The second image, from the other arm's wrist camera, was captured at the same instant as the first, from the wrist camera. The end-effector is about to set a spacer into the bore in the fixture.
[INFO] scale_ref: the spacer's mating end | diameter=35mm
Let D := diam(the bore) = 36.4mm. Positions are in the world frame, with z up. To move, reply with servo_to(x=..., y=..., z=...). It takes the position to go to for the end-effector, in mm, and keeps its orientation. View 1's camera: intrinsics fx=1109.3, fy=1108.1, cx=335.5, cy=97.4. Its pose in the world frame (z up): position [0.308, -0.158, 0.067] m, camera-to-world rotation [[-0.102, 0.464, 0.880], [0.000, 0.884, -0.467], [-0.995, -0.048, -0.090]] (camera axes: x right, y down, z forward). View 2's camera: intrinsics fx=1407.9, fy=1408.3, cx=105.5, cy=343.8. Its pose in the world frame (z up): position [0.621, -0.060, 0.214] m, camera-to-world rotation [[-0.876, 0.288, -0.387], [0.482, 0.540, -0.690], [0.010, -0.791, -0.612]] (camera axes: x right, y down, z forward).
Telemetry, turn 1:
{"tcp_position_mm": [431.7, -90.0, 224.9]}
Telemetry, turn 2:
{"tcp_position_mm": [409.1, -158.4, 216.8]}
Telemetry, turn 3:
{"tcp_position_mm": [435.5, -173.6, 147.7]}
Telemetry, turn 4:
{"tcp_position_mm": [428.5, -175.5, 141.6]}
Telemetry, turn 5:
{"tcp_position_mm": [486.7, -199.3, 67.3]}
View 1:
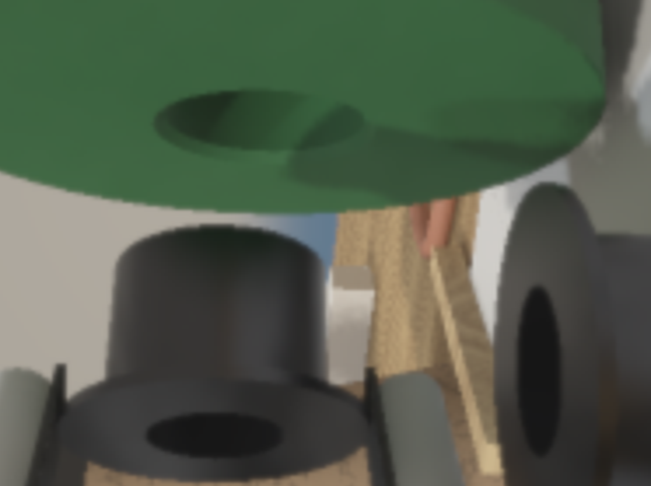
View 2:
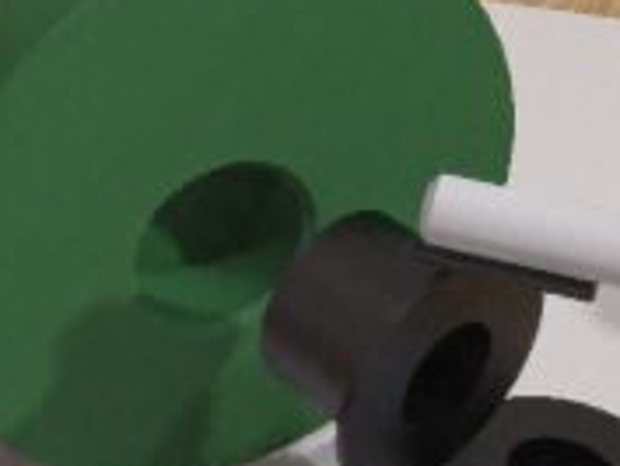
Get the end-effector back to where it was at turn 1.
servo_to(x=431.7, y=-90.0, z=224.9)
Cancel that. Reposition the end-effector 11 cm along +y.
servo_to(x=486.7, y=-89.3, z=67.3)
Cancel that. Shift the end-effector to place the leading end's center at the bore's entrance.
servo_to(x=490.6, y=-228.4, z=60.7)
